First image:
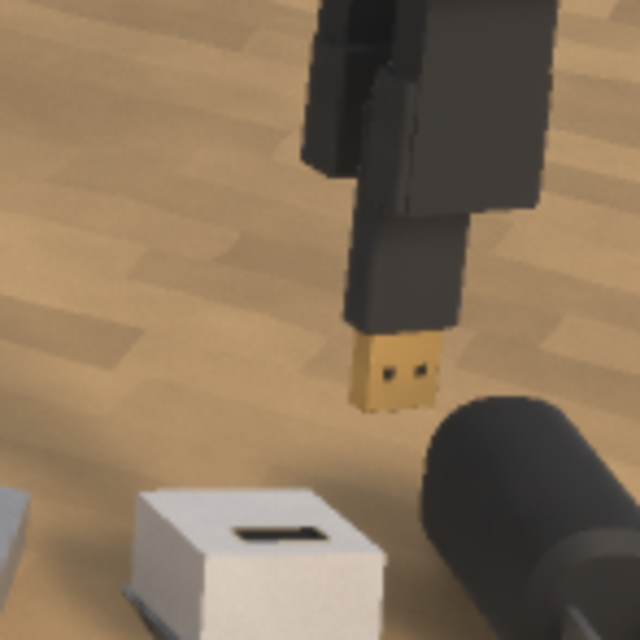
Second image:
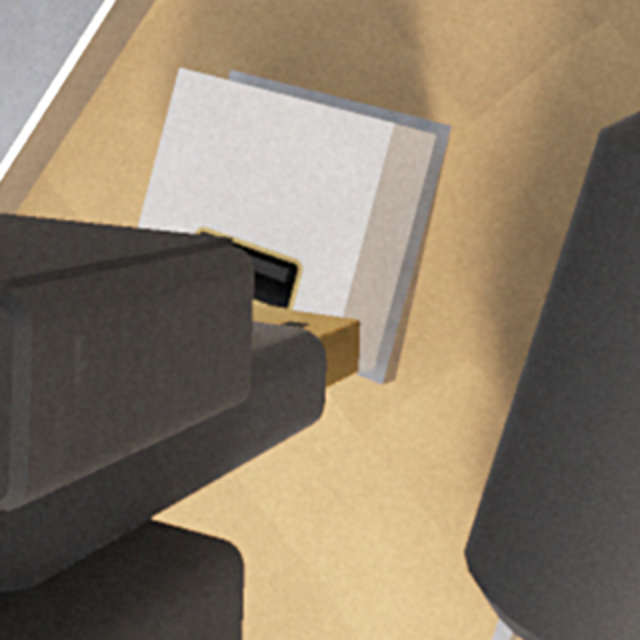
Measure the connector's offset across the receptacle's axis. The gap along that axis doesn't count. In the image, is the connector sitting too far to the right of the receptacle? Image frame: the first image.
Yes
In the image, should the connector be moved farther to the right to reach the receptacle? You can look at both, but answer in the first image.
No
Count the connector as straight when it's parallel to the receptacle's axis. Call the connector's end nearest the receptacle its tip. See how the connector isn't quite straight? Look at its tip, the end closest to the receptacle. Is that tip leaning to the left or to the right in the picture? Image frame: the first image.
Left
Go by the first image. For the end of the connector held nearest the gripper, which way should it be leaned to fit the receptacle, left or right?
left
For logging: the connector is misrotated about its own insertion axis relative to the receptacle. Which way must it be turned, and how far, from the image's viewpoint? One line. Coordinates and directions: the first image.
clockwise 11.9 degrees
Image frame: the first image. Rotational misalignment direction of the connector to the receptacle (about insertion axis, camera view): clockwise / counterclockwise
counterclockwise
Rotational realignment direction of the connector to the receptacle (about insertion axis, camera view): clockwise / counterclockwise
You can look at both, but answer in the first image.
clockwise
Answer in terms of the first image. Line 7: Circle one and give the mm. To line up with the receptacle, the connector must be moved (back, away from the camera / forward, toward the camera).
Forward, toward the camera, 5.9 mm
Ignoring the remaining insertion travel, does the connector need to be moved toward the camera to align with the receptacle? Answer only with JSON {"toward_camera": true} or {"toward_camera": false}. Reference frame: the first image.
{"toward_camera": true}
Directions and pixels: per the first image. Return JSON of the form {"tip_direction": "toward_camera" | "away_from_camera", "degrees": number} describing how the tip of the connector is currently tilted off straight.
{"tip_direction": "away_from_camera", "degrees": 4.6}
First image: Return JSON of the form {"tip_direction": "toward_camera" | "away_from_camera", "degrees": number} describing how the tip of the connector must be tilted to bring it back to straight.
{"tip_direction": "toward_camera", "degrees": 4.6}
